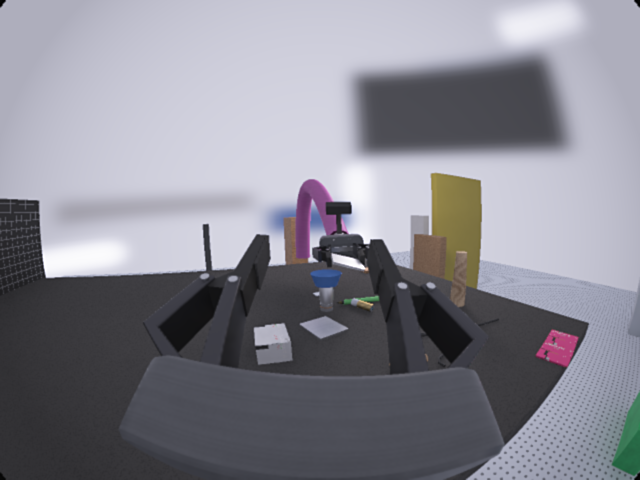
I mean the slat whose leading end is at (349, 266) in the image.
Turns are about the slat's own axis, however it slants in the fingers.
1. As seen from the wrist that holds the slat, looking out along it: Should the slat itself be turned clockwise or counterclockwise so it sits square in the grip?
clockwise
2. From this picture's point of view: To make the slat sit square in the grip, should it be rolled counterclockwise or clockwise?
counterclockwise
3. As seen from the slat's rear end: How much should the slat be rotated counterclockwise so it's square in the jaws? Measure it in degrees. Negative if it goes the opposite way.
-18
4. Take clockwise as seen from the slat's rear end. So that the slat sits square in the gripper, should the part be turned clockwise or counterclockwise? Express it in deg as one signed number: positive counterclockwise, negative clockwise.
-18
